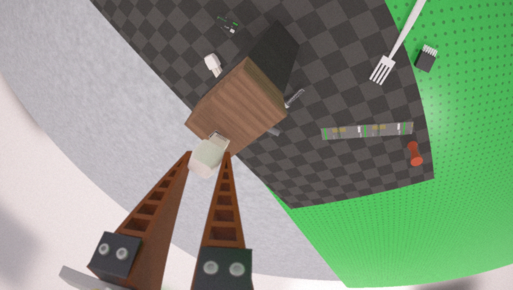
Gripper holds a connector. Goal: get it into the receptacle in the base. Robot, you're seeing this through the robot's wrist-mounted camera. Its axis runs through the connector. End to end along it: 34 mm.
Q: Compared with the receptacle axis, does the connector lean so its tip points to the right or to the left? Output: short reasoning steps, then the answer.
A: Tip at (221, 139)
30 mm back along its center line: (202, 164)
If it were straight, that would be at (212, 167)
The difference has a component of 11.1 px to the left
At about 1.73 px/mm, that's 11.1 / 1.73 = 6.4 mm
Its tail end leans asin(6.4 / 30) = 12° that way, so its tip points to the right
Answer: right

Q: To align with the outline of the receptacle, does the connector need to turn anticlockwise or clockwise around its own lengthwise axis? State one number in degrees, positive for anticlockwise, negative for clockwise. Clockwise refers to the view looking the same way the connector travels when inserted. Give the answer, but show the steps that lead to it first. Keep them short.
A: Across its tip, its midline runs from (213, 135) to (228, 143)
Matched to the receptacle, that would run from (215, 133) to (226, 145)
So it's rolled about 22° anticlockwise
Answer: -22

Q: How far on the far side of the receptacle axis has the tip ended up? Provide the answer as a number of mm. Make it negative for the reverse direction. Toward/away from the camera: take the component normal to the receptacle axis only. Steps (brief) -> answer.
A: Tip at (221, 139), receptacle at (219, 139)
Gap along the axis ≈ 1.4 mm
Pushed straight in, it lands at (221, 138)
Its miss has a component of 1.3 px nearer to the camera
Scale that way ≈ 1.21 px/mm
Offset = 1.3 / 1.21 = 1.1 mm
Answer: -1.1
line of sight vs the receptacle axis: 34°
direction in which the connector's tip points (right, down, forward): [0.23, -0.49, 0.84]
